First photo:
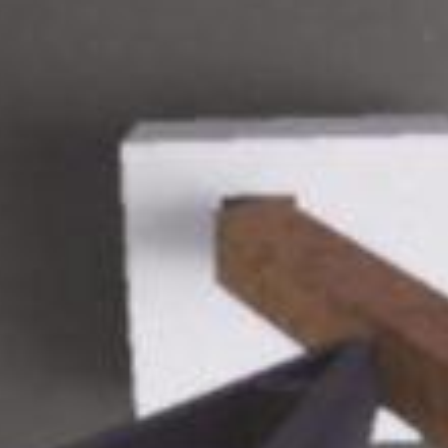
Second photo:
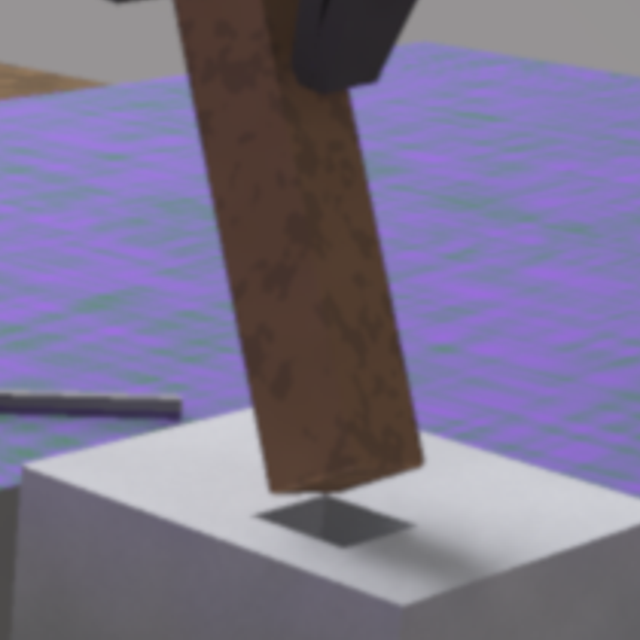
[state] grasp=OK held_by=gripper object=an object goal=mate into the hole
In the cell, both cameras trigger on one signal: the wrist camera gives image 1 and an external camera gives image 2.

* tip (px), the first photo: [247, 239]
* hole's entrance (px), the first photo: [257, 234]
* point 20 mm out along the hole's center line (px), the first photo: [256, 269]
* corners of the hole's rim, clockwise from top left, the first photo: [214, 194], [297, 192], [299, 273], [217, 275]
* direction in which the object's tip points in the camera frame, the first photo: [-0.63, -0.30, 0.72]
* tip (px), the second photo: [348, 481]
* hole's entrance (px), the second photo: [334, 520]
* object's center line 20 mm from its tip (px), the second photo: [306, 273]
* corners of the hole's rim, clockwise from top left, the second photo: [250, 515], [325, 493], [418, 525], [343, 549]
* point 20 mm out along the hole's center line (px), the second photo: [357, 312]
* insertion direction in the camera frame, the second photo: [-0.05, 0.93, 0.36]
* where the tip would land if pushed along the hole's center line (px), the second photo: [343, 525]
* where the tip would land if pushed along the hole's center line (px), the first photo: [247, 232]

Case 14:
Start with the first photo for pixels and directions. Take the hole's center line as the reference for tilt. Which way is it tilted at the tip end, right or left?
left

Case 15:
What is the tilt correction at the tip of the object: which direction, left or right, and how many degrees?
Right, 29°

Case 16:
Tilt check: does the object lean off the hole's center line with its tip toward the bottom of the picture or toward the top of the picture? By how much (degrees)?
9° up

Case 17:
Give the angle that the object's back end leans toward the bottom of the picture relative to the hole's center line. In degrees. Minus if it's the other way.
9

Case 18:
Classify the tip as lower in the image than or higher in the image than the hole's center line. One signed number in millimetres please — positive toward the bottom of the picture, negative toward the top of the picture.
0

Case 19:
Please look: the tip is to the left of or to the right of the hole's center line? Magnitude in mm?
1 mm left

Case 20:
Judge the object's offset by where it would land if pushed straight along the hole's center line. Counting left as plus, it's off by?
1 mm
